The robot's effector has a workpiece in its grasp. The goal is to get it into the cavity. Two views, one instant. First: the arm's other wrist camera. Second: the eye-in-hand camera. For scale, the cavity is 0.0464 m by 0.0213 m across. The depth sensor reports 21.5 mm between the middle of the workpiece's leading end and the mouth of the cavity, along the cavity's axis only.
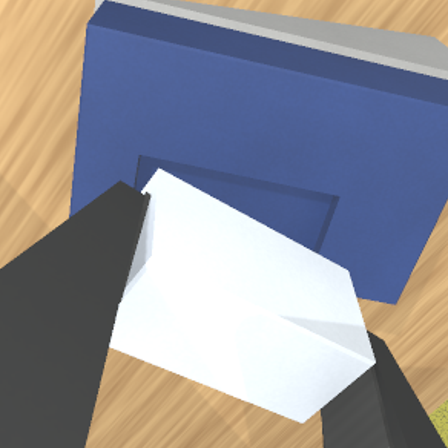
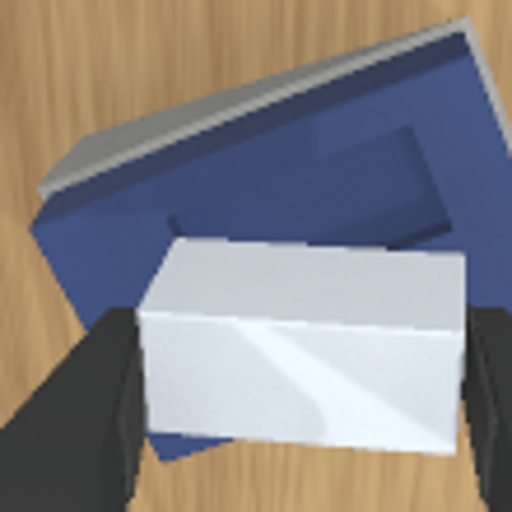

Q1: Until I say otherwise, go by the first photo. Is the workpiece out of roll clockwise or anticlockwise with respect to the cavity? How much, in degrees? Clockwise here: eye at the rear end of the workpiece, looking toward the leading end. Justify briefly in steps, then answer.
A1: Across its leading end, its midline runs from x=132, y=206 to x=314, y=297
Matched to the cavity, that would run from x=118, y=240 to x=334, y=268
So it's rolled about 23° clockwise
Final answer: 23 degrees clockwise
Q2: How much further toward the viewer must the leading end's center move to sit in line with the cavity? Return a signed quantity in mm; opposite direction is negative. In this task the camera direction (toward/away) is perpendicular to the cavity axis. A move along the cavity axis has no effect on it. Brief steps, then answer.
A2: The first photo: leading end at x=229, y=255, cavity at x=231, y=213
The second photo: leading end at x=319, y=302, cavity at x=309, y=224
Let g be the gap along the axis, d the offset away from the first photo's camera, and s the offset to the right in the first photo
s ≈ 0.3 mm
In the first photo it looks 8.3 mm out along the axis: 0.57 g + 0.82 d = 8.3
In the second photo it looks 12.3 mm out along the axis: 0.4 g - 0.74 d + 0.54 s = 12.3
Solving: g = 21.5 mm, d = -4.8 mm
Final answer: -4.8
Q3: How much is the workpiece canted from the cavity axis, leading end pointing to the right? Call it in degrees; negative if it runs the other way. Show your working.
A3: Leading end at x=229, y=255
20 mm back along its center line: x=235, y=330
If it were straight, that would be at x=224, y=327
The difference has a component of 10.6 px to the right
At about 5.74 px/mm, that's 10.6 / 5.74 = 1.8 mm
Its rear end leans asin(1.8 / 20) = 5° that way, so its leading end points to the left
Final answer: -5
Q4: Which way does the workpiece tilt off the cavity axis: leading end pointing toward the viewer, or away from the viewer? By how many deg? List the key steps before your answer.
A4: If it were straight, the workpiece would be seen about 39° from end-on
It's seen about 41° from end-on
Its rear end leans 41 - 39 = 2° away from the viewer, so its leading end points toward the viewer
Final answer: 2 degrees toward
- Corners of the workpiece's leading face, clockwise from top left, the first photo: x=160, y=170, x=343, y=269, x=286, y=324, x=107, y=240
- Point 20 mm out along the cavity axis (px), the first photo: x=227, y=268
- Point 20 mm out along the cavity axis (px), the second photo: x=305, y=274
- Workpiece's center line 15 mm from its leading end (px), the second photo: x=307, y=350
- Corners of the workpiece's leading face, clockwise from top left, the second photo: x=180, y=239, x=462, y=256, x=454, y=362, x=186, y=344
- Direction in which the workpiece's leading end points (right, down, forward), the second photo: [0.12, -0.45, 0.88]
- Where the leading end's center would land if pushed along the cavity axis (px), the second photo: x=322, y=246
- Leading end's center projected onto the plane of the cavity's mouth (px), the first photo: x=233, y=196
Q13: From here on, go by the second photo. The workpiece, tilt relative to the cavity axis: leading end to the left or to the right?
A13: Right
